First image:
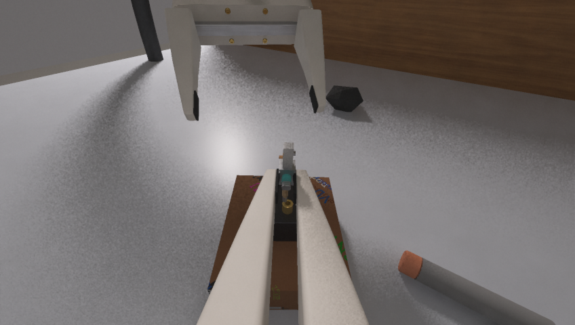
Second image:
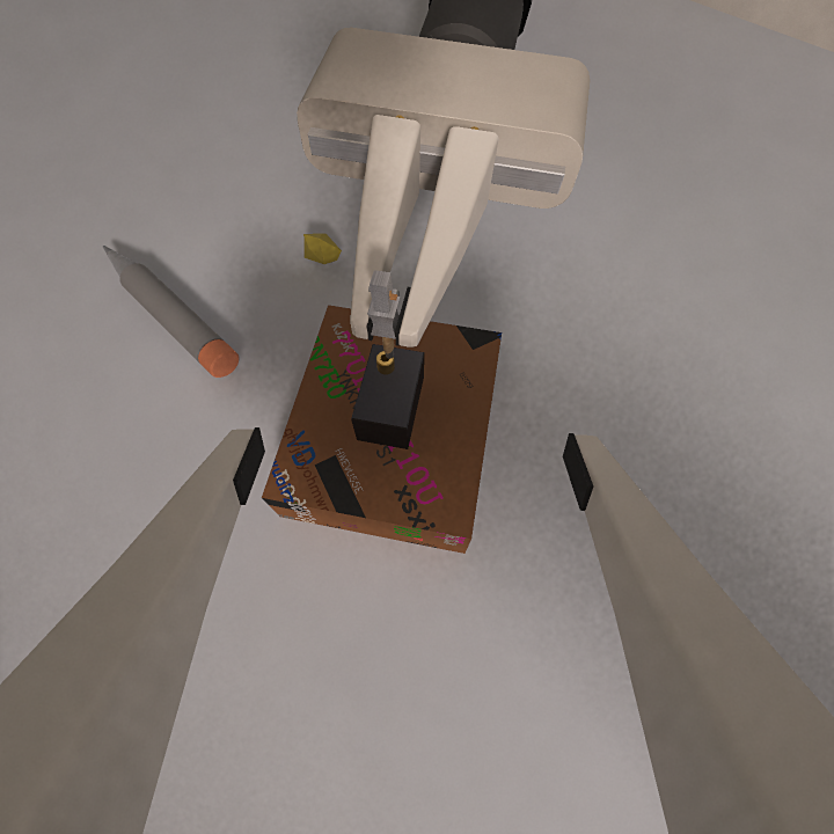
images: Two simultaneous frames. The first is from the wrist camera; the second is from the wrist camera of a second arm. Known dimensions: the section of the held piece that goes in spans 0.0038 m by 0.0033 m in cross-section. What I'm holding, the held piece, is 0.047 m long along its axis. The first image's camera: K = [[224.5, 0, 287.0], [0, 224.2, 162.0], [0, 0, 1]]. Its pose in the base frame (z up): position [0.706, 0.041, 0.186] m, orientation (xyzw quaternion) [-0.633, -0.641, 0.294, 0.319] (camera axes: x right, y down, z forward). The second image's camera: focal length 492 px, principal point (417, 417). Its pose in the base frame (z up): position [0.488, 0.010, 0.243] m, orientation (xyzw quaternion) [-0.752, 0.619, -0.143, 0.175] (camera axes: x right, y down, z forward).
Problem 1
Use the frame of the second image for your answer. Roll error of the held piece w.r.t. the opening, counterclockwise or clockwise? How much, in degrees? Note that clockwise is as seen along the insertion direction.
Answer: Hard to tell from this view: probably between 10° clockwise and 27° counterclockwise. A closer look or another angle would help.
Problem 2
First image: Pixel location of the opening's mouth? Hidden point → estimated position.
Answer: (287, 203)
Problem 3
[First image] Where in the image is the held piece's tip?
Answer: (284, 200)
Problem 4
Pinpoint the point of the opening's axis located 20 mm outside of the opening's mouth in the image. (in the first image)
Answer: (288, 182)
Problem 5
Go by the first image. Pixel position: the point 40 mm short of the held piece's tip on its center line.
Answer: (288, 155)
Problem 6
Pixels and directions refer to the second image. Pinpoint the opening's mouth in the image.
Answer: (385, 357)
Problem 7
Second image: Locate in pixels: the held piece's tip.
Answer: (390, 355)
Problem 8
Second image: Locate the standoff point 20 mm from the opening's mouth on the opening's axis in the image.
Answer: (382, 330)
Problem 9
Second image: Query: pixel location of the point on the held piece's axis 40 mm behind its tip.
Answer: (382, 292)
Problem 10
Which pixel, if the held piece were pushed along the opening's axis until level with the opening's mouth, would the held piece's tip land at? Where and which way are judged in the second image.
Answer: (390, 359)
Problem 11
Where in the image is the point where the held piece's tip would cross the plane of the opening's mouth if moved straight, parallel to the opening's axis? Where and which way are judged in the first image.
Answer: (284, 202)
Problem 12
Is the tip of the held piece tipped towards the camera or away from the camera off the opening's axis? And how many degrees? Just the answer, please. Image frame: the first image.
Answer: 0°
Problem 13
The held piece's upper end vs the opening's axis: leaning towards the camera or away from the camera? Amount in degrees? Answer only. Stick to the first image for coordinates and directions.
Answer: 0°
